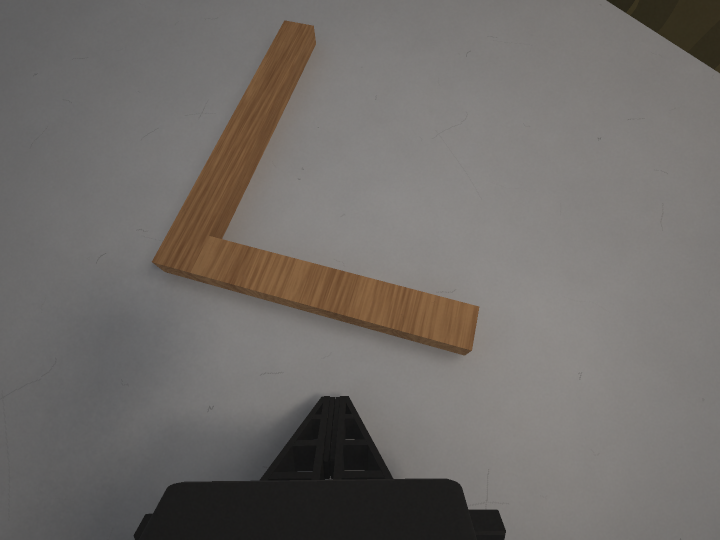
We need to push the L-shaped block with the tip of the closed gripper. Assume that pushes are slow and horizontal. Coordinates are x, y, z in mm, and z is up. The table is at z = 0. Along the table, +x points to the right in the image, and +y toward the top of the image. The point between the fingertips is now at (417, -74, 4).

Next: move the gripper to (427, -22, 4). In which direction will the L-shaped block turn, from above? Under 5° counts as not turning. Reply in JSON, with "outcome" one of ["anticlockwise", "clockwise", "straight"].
{"outcome": "anticlockwise"}
